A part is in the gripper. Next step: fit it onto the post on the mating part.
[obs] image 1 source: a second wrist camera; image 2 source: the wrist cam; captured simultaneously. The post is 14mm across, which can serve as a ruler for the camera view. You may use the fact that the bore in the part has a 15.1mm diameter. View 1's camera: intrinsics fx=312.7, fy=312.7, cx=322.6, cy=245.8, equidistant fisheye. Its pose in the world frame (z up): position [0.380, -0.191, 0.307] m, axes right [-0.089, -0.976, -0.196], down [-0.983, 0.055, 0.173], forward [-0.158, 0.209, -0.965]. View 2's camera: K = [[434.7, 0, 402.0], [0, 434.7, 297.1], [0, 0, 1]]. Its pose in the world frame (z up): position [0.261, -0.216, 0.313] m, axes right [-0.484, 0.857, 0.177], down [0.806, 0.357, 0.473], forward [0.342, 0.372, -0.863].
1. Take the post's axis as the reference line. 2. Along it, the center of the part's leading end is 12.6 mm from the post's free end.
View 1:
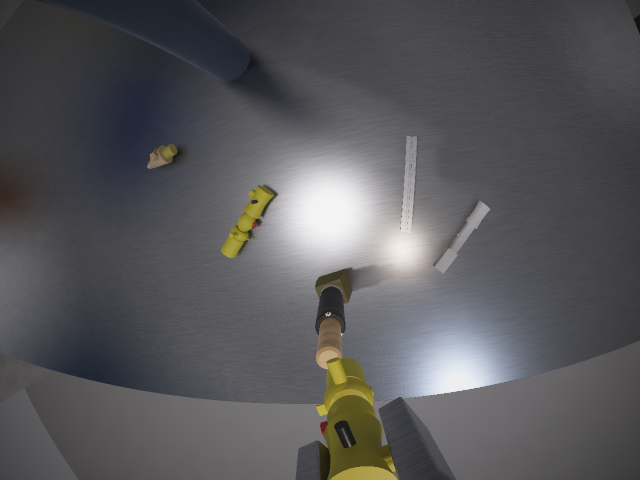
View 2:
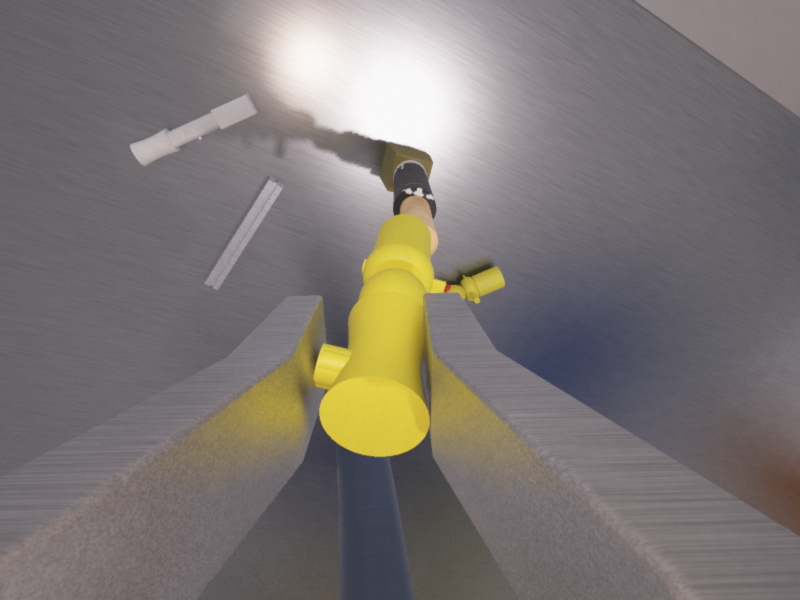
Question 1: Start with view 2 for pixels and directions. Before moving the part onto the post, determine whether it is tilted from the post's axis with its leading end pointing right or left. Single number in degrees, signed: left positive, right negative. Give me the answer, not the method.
-5
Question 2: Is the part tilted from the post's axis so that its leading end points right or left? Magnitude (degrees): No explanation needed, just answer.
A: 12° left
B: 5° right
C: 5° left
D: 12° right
B
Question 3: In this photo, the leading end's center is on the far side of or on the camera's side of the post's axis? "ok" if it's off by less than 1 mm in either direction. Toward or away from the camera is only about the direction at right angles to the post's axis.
Camera's side
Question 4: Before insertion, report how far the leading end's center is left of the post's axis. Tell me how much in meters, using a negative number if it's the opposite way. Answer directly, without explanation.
0.0051
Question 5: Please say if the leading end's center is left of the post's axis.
Yes
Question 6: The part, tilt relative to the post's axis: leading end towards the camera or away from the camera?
Towards
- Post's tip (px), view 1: (329, 359)
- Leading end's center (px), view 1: (345, 374)
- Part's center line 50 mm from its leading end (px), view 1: (353, 430)
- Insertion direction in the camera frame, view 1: [0.04, -0.12, 0.99]
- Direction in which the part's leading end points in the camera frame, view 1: [0.01, -0.01, 1.00]
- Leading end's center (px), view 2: (404, 239)
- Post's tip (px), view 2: (419, 243)
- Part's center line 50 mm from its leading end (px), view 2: (390, 321)
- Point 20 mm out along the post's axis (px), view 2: (422, 263)
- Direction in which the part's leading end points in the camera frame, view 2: [0.07, -0.51, 0.86]
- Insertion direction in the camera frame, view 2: [-0.01, -0.44, 0.90]
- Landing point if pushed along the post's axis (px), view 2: (404, 228)
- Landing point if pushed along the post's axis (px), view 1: (344, 362)
